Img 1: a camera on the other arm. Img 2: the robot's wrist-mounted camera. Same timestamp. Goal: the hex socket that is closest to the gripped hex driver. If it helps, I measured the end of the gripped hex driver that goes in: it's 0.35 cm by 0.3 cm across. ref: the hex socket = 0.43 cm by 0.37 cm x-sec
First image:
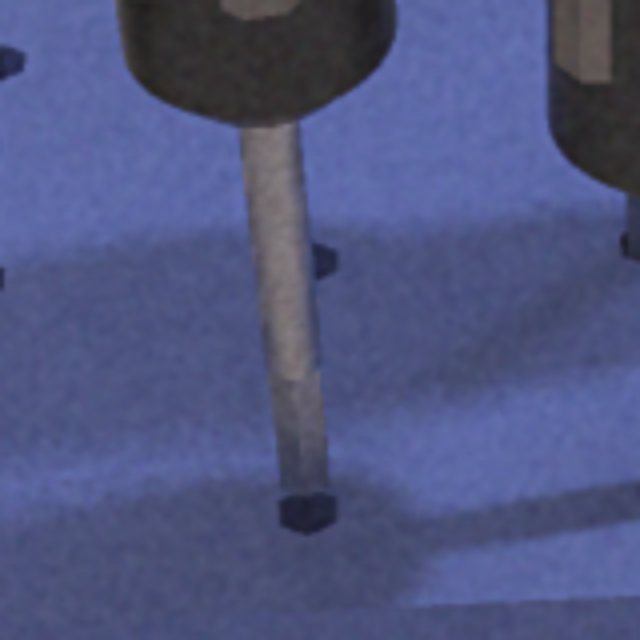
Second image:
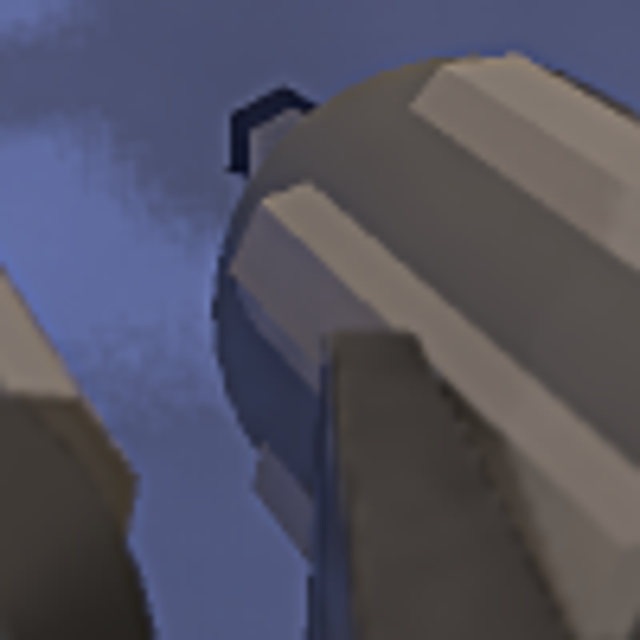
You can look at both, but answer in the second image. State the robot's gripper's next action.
It's lined up and straight, so guide it straight in.
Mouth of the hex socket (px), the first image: (307,511)
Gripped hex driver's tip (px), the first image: (305,479)
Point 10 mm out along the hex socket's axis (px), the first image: (296,395)
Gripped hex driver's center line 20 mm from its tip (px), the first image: (279,230)
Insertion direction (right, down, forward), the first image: [0.09, 0.61, 0.79]
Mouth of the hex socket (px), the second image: (281,144)
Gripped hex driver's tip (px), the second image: (290,156)
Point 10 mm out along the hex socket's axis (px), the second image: (323,182)
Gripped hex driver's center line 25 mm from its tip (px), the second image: (412,261)
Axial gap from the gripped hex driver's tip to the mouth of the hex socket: 2.8 mm
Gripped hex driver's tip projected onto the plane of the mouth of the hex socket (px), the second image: (279,145)
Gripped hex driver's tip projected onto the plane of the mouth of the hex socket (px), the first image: (308,510)
